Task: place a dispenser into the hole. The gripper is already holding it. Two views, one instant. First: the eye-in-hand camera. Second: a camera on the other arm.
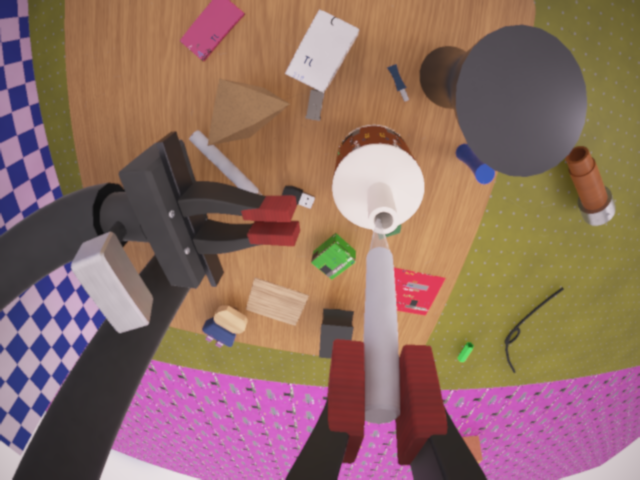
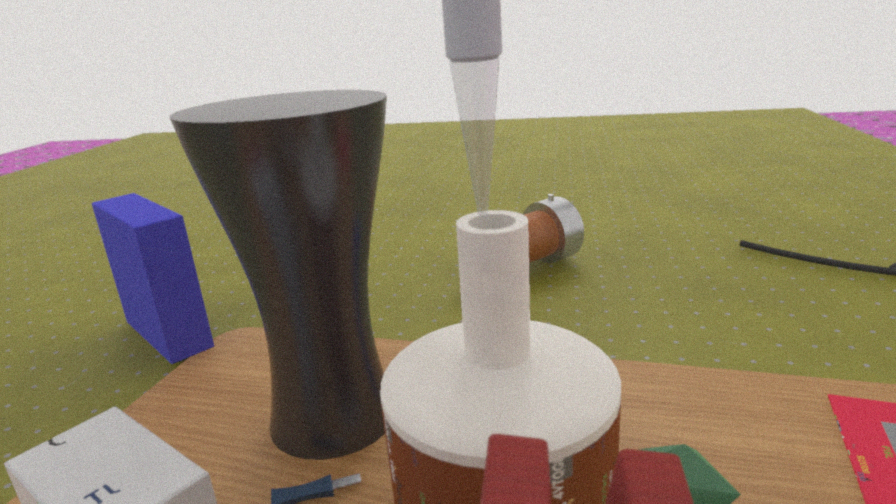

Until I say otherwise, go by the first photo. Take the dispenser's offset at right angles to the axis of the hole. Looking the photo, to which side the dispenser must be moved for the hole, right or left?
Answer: Right

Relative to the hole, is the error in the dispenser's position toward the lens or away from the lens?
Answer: Toward the lens

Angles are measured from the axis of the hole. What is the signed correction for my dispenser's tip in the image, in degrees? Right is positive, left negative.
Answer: -2°

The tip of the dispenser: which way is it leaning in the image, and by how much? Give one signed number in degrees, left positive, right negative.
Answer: -2°
